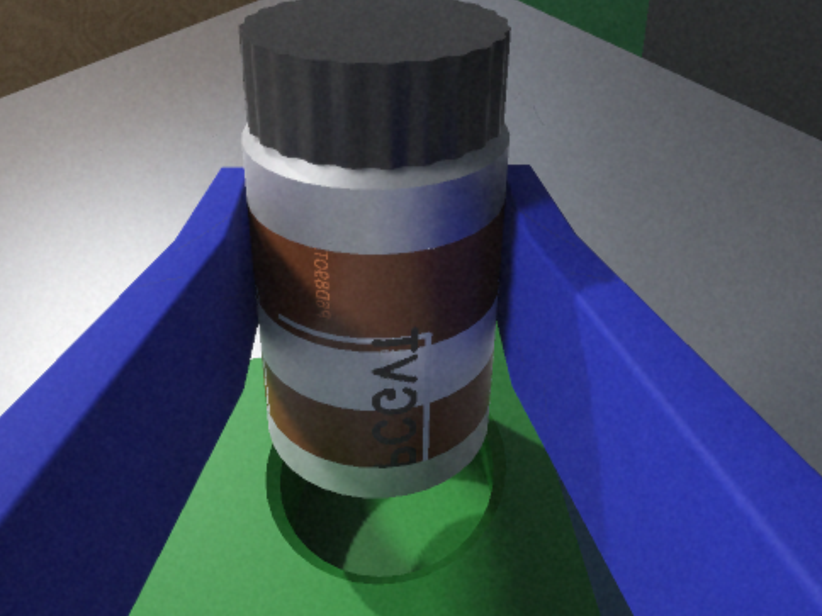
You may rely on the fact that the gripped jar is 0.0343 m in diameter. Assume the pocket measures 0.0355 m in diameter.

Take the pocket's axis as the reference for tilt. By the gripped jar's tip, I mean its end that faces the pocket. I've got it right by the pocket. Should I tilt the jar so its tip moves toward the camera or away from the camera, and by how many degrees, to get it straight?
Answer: Tip away from the camera, 12°

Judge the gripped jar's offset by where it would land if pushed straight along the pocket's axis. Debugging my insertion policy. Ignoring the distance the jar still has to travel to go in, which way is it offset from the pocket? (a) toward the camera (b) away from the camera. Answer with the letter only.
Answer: b

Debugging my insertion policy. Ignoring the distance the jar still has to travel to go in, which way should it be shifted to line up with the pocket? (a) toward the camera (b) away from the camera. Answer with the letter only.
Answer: a

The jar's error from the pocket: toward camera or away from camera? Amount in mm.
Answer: Away from camera, 1.5 mm.

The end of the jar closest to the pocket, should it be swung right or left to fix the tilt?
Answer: It should be swung right.
